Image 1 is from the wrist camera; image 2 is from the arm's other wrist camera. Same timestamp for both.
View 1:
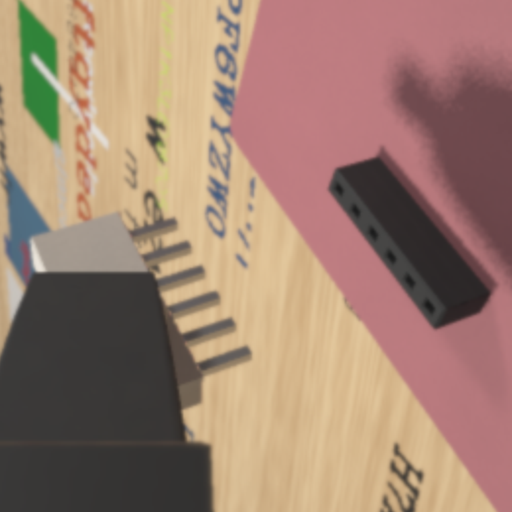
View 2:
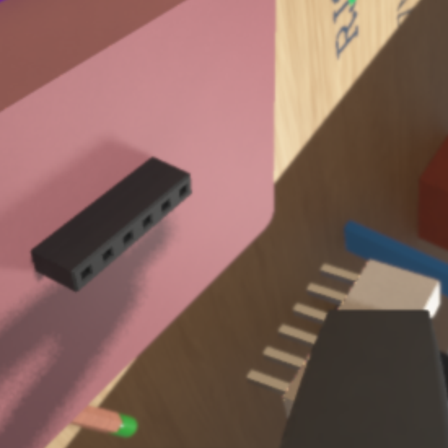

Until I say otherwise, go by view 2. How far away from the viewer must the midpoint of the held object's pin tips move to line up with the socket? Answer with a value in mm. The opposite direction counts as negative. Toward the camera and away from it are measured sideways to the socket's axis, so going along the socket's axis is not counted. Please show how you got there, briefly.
View 2: leading end at (288, 319), socket at (138, 229)
View 1: leading end at (211, 284), socket at (381, 246)
Let g be the gap along the axis, d the offset away from view 2's camera, and s the offset downward in view 2
s ≈ 2.6 mm
In view 2 it looks 29.2 mm out along the axis: 0.86 g + 0.51 d = 29.2
In view 1 it looks -2.4 mm across the axis (down is positive): -0.92 d + 0.4 s = -2.4
Solving: g = 31.7 mm, d = 3.7 mm
So: -3.7
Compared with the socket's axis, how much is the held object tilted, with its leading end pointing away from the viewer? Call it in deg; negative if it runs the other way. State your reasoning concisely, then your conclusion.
If it were straight, the held object would be seen about 70° from end-on
It's seen about 67° from end-on
Its back end leans 70 - 67 = 3° toward the viewer, so its leading end points away from the viewer
So: 3
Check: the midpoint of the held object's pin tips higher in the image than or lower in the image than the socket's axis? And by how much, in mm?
2.6 mm lower
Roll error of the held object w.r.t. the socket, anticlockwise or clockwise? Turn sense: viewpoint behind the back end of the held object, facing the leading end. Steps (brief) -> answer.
Across its leading end, its midline runs from (247, 379) to (324, 266)
Matched to the socket, that would run from (246, 375) to (324, 270)
So it's rolled about 4° anticlockwise
So: anticlockwise
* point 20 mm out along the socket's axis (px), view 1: (274, 280)
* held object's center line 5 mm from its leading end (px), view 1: (179, 294)
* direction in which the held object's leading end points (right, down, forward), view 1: [0.93, -0.26, 0.28]
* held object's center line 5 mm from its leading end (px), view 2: (313, 328)
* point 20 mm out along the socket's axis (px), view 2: (230, 274)
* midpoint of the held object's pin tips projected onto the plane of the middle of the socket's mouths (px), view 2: (140, 247)
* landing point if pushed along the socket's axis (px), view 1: (389, 227)
